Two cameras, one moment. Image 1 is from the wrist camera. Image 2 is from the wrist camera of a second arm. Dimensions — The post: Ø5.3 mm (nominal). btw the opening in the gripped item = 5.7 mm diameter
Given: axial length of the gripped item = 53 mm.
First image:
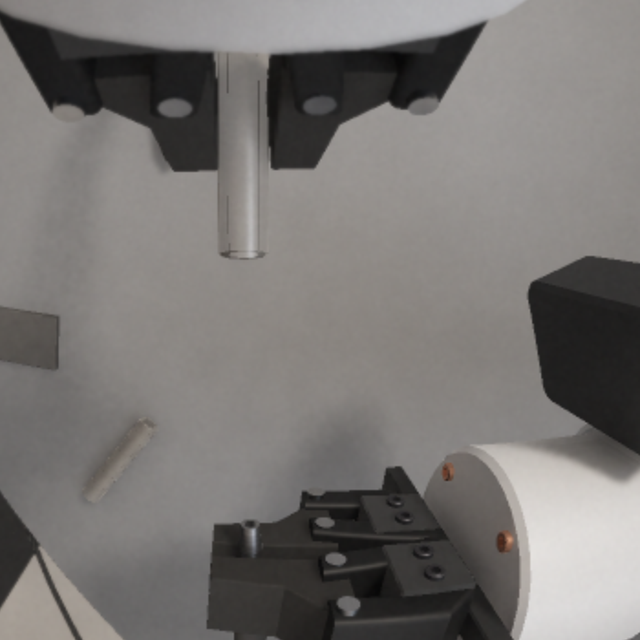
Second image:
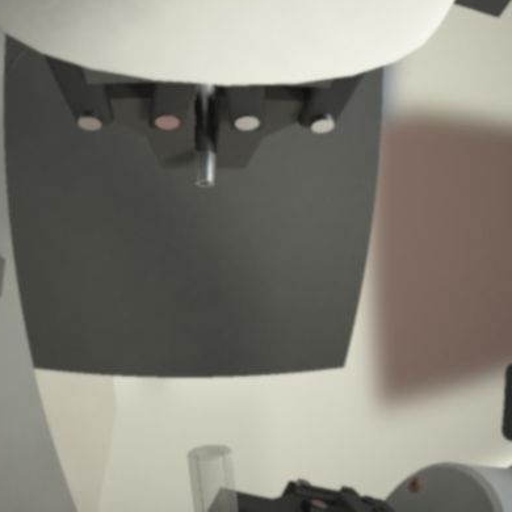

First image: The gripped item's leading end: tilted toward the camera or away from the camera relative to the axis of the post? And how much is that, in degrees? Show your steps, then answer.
Leading end at [243, 254]
30 mm back along its center line: [242, 93]
If it were straight, that would be at [240, 96]
The difference has a component of 3.4 px toward the camera
At about 1.11 px/mm, that's 3.4 / 1.11 = 3.1 mm
Its rear end leans asin(3.1 / 30) = 6° that way, so its leading end points away from the camera
Answer: 6 deg away
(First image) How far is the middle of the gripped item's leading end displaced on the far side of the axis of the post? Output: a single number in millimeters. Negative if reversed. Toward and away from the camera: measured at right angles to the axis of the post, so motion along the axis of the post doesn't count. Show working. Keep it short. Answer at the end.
The first image: leading end at [243, 254], post at [250, 524]
The second image: leading end at [209, 451], post at [204, 183]
Let g be the gap along the axis, d the offset away from the first image's camera, and s the offset to the right in the first image
s ≈ -0.9 mm
In the first image it looks 48.6 mm out along the axis: 0.82 g + 0.57 d = 48.6
In the second image it looks 1.1 mm across the axis (right is positive): -1.0 d + 0.06 s = 1.1
Solving: g = 60.1 mm, d = -1.2 mm
Answer: -1.2
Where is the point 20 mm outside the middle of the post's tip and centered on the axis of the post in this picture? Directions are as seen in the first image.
[250, 446]
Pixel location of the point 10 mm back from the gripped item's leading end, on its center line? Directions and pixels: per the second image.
[213, 490]
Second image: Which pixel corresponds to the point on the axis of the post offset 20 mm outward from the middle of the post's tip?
[204, 272]
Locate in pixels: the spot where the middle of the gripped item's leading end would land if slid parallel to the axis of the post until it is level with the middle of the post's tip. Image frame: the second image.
[209, 184]
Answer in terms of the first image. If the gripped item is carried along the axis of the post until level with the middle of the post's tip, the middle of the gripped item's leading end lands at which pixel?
[246, 527]
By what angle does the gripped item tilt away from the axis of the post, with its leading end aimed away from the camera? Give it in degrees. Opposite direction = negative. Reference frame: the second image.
0
